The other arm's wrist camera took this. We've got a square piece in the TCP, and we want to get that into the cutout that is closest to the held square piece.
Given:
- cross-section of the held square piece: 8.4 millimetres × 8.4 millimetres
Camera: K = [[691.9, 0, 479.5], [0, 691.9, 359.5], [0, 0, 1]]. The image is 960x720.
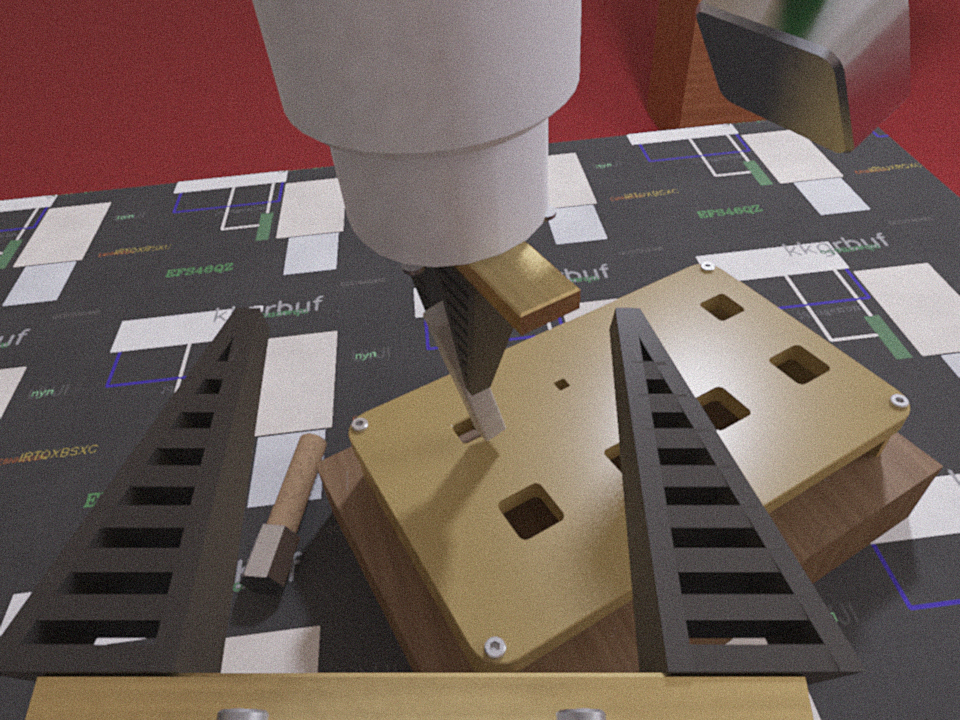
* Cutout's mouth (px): [469, 429]
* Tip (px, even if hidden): [490, 427]
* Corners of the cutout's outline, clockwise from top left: [450, 426], [474, 414], [488, 432], [463, 444]
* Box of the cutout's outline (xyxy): [450, 414, 488, 444]
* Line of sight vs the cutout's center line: 40 degrees
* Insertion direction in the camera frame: [0.06, 0.71, 0.70]
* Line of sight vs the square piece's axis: 35 degrees
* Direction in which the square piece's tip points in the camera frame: [0.24, 0.61, 0.76]

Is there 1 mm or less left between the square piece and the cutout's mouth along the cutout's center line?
No
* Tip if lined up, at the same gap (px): [467, 418]
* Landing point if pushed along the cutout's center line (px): [491, 438]
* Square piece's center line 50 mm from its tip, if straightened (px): [482, 315]

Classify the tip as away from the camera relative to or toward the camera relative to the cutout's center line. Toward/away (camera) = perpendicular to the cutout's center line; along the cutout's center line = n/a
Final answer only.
Toward

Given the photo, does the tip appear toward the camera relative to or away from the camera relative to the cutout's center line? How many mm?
Toward, 5.0 mm

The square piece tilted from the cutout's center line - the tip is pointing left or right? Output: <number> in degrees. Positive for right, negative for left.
11

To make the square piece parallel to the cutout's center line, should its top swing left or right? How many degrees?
Right, 11 degrees

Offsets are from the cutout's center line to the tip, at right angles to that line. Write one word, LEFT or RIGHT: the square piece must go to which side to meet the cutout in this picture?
LEFT

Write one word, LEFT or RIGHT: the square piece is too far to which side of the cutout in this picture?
RIGHT

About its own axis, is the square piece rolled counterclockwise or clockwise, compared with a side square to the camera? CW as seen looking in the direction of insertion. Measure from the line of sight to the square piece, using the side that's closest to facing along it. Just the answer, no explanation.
Counterclockwise

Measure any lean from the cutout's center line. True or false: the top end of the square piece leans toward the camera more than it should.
True
